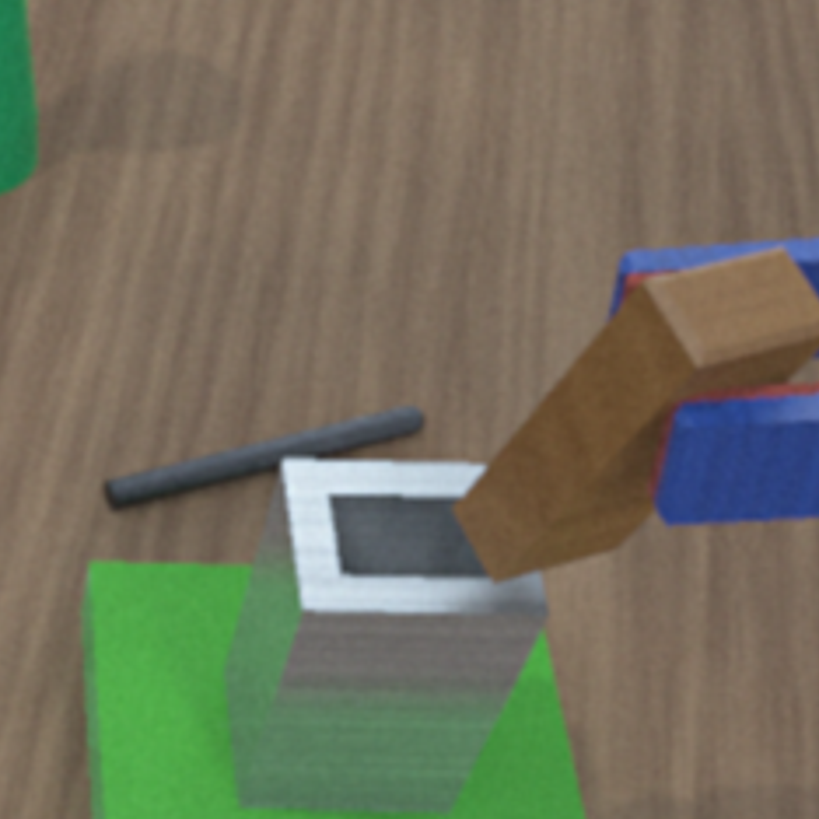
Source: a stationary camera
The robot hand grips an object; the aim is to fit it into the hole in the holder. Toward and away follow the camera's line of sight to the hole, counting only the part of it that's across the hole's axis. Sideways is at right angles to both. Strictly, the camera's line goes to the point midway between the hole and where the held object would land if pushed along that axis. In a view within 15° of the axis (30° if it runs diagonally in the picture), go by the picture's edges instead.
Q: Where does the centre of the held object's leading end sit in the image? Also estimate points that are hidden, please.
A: (529,532)
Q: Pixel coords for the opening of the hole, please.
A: (412,535)
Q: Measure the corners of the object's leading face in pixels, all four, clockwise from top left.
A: (459,517), (565,488), (600,548), (493,578)
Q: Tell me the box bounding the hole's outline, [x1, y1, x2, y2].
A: [327, 492, 500, 580]
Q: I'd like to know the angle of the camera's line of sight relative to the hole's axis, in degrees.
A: 39 degrees
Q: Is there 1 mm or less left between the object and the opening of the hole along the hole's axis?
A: no
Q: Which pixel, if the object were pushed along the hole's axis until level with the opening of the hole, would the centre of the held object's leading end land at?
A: (509,577)
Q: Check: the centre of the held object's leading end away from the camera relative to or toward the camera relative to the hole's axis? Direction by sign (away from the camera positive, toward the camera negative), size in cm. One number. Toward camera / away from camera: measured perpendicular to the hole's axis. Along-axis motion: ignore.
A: -0.07
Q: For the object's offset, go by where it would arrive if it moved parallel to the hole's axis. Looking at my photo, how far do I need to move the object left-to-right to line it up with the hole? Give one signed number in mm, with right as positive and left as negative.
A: -14.5 mm
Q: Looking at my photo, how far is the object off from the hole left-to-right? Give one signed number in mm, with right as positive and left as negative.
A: +14.5 mm
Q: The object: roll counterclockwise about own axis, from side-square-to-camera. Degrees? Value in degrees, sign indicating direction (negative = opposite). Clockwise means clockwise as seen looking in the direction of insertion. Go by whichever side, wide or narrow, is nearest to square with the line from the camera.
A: -26
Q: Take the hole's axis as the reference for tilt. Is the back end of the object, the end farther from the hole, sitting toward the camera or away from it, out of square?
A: Toward the camera
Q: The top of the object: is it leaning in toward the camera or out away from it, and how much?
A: In toward the camera, 3 degrees
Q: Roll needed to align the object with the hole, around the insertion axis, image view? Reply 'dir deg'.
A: cw 22
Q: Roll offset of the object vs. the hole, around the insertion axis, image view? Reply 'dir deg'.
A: ccw 22
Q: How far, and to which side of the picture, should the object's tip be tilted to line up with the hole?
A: 11° to the right
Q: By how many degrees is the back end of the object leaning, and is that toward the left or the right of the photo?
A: 11°, toward the right.
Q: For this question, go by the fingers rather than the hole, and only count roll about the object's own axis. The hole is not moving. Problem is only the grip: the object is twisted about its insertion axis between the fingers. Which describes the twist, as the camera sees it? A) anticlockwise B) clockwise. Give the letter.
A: A
